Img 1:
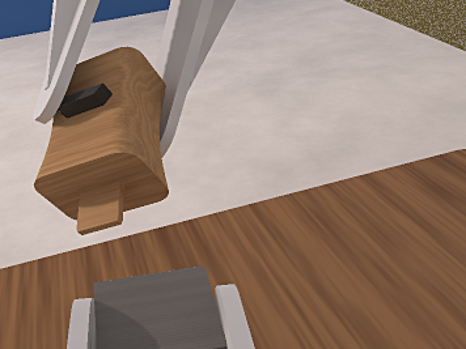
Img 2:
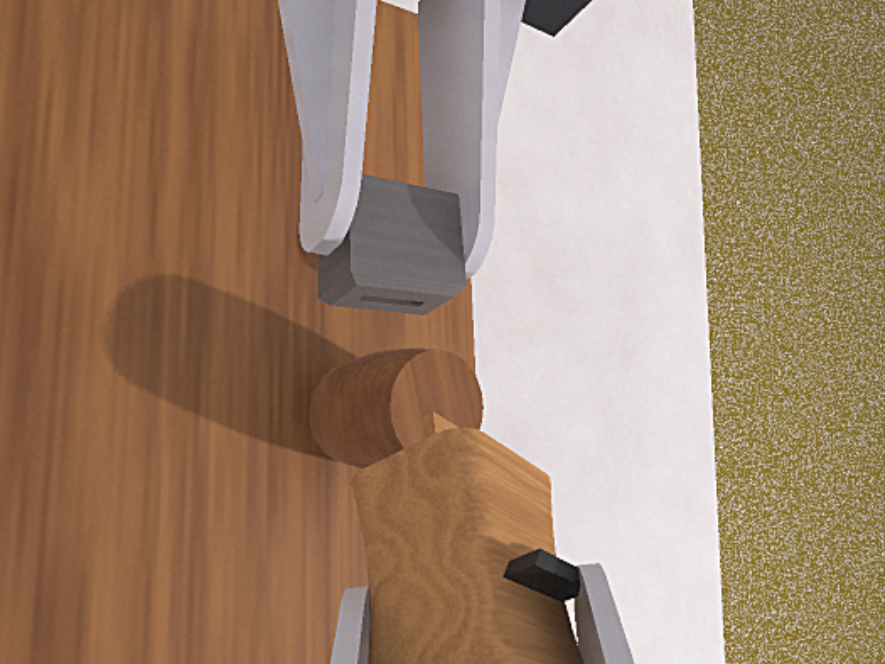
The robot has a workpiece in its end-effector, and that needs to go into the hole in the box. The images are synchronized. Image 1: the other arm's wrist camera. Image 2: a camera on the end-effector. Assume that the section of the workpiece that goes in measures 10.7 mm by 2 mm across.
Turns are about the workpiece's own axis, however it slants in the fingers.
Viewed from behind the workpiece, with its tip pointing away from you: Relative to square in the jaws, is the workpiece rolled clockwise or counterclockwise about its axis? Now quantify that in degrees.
counterclockwise, 32°
